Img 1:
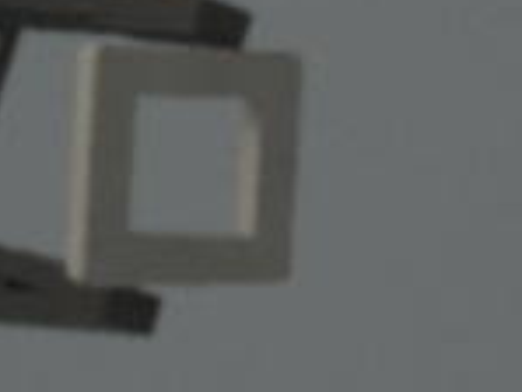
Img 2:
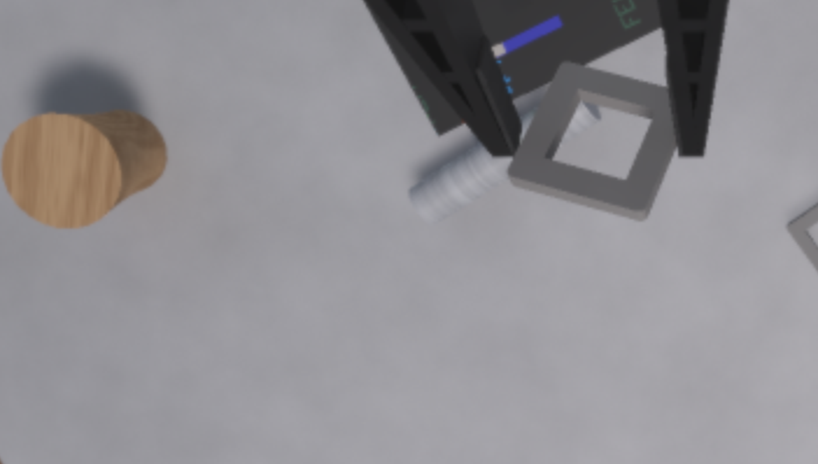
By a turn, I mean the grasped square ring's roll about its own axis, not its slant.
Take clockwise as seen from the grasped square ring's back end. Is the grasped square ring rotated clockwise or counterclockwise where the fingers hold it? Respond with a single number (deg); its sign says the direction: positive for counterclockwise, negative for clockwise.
-17
